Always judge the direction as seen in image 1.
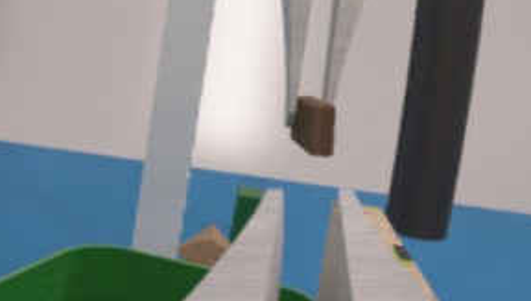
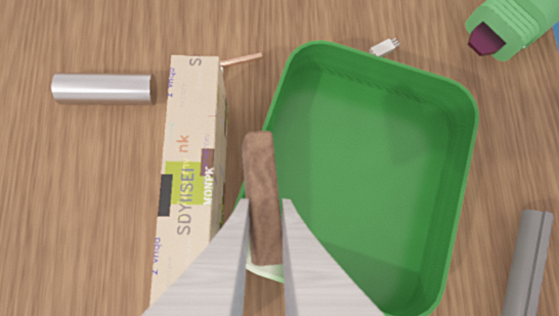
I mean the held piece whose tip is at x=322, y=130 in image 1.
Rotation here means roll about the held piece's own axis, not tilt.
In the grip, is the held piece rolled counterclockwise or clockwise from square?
Counterclockwise
